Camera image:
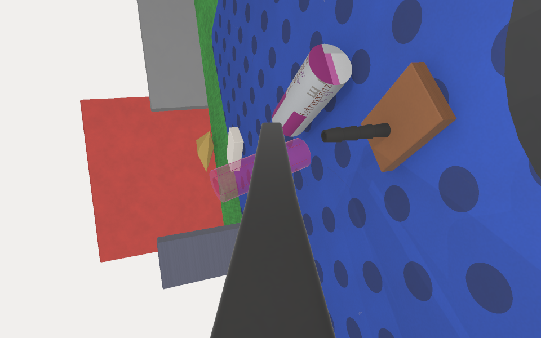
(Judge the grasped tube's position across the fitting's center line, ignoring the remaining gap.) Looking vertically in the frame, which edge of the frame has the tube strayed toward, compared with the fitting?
The bottom edge

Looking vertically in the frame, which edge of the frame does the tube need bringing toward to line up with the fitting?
The top edge

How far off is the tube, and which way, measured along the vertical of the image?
4.6 mm toward the bottom

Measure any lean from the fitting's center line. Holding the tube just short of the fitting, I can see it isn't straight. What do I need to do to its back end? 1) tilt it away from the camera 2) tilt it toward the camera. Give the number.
1

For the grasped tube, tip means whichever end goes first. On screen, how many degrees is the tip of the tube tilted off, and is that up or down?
13.0°, up

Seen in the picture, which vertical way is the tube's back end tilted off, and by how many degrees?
Down, 13.0°

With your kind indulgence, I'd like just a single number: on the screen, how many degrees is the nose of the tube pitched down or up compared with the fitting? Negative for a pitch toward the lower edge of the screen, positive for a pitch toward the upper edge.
+13.0°
